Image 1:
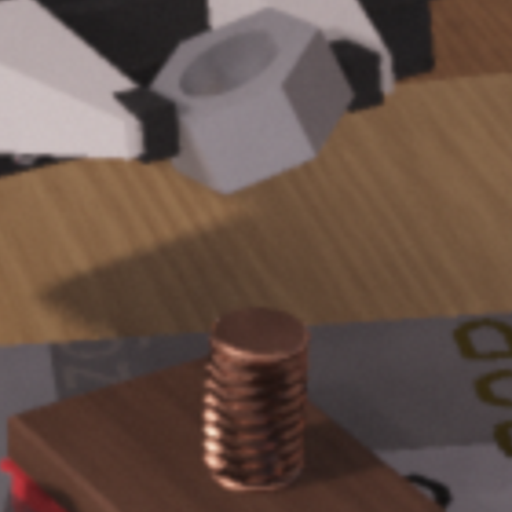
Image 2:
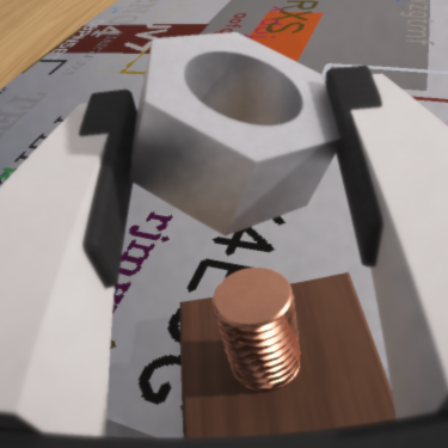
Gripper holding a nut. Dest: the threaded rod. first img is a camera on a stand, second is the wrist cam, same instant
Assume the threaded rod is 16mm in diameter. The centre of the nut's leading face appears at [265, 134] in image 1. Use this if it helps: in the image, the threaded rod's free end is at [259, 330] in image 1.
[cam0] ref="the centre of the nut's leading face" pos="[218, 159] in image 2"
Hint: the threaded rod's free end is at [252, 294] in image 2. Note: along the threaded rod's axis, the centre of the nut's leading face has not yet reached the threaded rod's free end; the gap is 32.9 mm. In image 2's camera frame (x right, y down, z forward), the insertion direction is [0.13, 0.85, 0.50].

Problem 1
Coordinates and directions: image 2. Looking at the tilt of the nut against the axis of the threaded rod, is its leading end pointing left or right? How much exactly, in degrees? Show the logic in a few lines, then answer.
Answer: Leading end at [218, 159]
10 mm back along its center line: [237, 106]
If it were straight, that would be at [206, 99]
The difference has a component of 28.5 px right
At about 7.26 px/mm, that's 28.5 / 7.26 = 3.9 mm
Its back end leans asin(3.9 / 10) = 23° that way, so its leading end points left
Answer: Left, 23 degrees
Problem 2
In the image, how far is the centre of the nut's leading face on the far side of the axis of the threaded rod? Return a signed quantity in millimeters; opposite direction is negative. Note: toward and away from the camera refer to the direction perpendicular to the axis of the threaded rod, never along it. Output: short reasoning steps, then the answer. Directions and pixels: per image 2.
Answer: Image 2: leading end at [218, 159], threaded rod at [252, 294]
Image 1: leading end at [265, 134], threaded rod at [259, 330]
Let g be the gap along the axis, d the offset away from image 2's camera, and s the offset to the right in image 2
s ≈ -1.1 mm
In image 2 it looks 20.4 mm out along the axis: 0.66 g + 0.75 d + 0.01 s = 20.4
In image 1 it looks 29.6 mm out along the axis: 0.87 g - 0.4 d - 0.3 s = 29.6
Solving: g = 32.9 mm, d = -1.7 mm
Answer: -1.7
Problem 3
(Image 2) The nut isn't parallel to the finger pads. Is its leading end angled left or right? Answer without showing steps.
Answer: Left
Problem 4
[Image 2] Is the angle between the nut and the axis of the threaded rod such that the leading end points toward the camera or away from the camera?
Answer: Away
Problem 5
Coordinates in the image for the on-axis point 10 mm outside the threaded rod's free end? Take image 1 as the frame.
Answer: [262, 274]
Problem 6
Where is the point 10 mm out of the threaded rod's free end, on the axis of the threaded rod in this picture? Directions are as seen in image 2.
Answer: [244, 258]
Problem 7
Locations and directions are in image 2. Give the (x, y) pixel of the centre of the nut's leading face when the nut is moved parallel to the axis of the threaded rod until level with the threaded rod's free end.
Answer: [248, 302]
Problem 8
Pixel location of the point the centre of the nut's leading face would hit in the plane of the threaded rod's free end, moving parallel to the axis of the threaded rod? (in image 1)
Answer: [258, 323]
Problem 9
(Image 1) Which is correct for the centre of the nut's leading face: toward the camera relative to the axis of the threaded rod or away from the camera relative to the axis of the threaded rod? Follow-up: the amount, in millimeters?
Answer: Away, 2.1 mm
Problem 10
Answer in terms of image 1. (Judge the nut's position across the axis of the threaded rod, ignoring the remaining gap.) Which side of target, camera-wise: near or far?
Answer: Far.
